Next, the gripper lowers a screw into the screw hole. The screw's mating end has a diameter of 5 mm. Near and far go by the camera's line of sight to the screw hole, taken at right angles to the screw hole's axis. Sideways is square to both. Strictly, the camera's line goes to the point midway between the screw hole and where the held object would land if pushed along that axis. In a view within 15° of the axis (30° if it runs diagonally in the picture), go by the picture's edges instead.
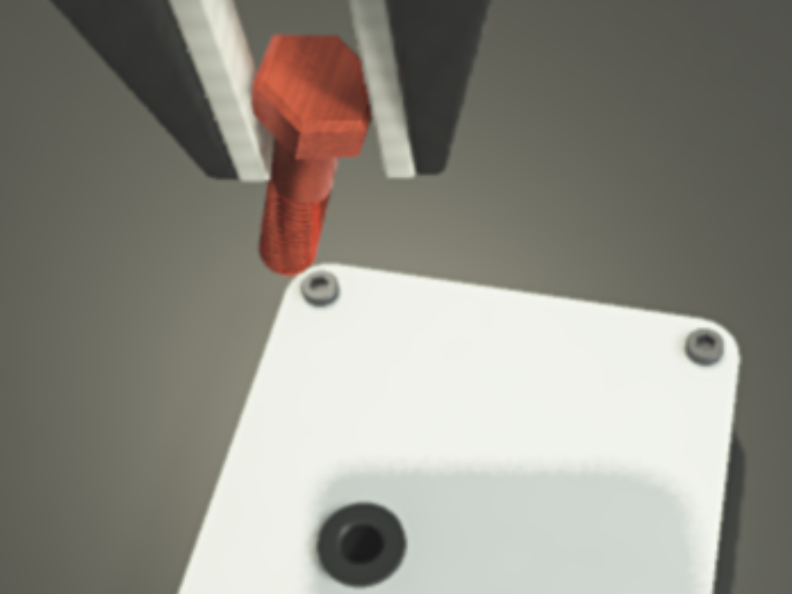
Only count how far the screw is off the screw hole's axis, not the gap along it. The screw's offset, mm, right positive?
4.5 mm
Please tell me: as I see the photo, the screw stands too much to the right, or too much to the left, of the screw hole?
Too much to the right
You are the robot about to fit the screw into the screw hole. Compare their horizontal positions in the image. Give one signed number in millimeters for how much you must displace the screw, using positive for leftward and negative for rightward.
+4.5 mm
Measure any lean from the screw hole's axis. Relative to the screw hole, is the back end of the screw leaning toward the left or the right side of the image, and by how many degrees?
Toward the right side, 16 degrees
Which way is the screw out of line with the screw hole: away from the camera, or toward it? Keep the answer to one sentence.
It is out of line away from the camera.
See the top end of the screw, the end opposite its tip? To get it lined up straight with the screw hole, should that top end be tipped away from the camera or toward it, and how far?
Away from the camera, 14 degrees.
